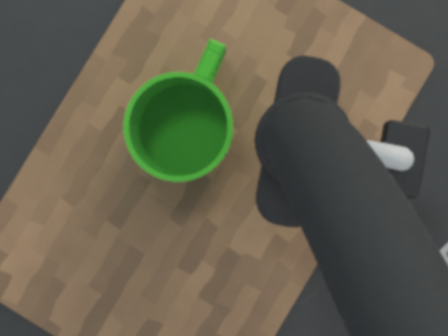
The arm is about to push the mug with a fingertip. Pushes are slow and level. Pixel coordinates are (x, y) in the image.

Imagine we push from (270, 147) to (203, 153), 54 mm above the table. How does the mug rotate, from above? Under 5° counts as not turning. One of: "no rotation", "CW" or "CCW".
CW
